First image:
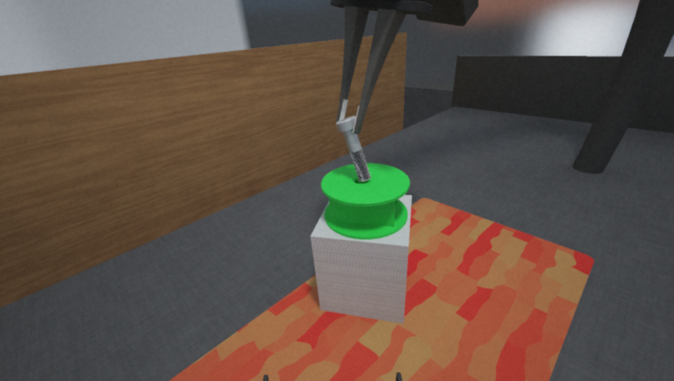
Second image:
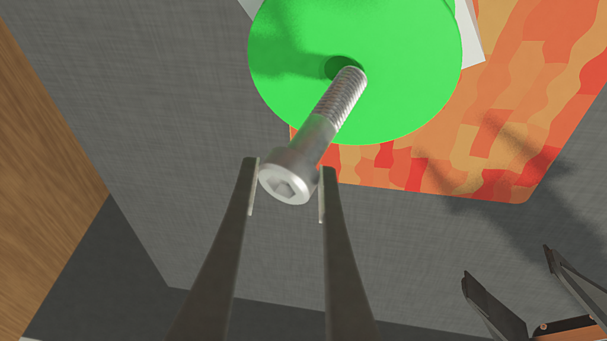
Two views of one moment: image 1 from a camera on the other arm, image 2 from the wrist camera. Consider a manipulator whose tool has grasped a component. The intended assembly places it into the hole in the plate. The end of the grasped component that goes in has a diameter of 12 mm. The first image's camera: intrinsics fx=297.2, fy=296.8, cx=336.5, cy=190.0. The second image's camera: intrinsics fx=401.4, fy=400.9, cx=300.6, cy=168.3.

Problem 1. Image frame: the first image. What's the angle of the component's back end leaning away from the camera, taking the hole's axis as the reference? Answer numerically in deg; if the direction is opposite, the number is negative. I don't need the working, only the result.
9
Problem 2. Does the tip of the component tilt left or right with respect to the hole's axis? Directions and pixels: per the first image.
Right
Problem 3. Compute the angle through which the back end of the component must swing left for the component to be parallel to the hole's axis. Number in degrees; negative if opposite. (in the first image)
-16
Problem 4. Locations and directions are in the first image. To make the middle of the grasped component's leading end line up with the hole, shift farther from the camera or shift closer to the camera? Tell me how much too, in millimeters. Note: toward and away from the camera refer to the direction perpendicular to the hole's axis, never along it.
4.0 mm farther
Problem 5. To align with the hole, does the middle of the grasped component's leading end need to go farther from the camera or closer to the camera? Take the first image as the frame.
Farther
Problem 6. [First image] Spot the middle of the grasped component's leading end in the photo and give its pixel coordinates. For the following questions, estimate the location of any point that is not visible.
[365, 179]
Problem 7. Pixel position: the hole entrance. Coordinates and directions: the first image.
[360, 179]
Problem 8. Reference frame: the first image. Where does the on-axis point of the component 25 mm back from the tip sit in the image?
[356, 153]
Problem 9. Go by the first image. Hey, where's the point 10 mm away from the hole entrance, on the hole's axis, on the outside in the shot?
[360, 170]
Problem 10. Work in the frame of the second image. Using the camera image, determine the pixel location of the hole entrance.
[339, 72]
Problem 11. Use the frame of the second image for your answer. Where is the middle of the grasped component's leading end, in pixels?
[353, 77]
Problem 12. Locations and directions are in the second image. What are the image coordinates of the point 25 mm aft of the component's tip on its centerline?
[325, 120]
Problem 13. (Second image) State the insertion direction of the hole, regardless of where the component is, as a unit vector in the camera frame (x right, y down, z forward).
[0.17, -0.74, 0.65]
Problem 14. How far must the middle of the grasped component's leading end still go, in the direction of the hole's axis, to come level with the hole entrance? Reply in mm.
2.2 mm
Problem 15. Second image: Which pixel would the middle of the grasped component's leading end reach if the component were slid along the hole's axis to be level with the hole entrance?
[354, 74]
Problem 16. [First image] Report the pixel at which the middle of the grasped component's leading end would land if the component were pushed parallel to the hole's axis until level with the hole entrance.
[365, 181]
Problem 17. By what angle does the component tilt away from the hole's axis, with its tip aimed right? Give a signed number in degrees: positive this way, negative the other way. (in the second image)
17
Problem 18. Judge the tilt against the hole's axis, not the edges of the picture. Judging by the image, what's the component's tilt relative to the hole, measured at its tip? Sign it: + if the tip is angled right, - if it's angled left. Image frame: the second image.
17°
